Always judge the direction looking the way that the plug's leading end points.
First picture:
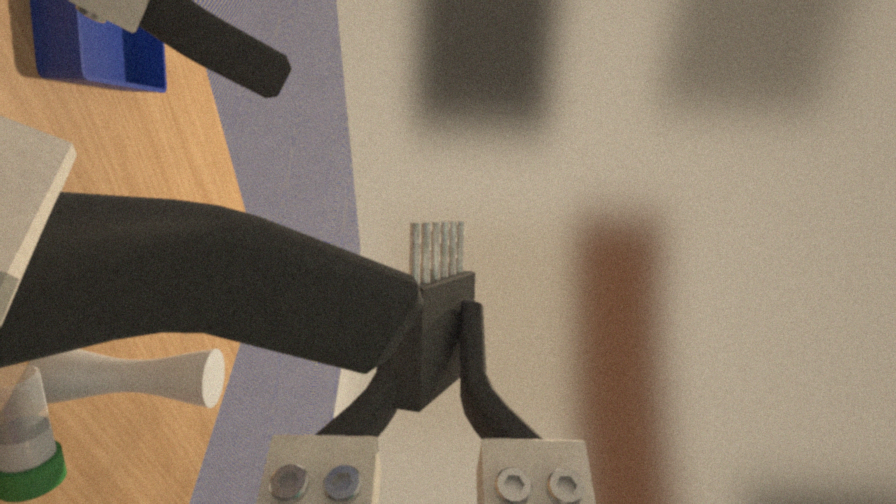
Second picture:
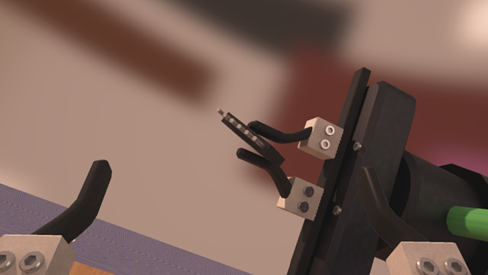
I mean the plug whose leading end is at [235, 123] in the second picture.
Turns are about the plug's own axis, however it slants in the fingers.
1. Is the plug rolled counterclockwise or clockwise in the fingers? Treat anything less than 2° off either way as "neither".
Counterclockwise
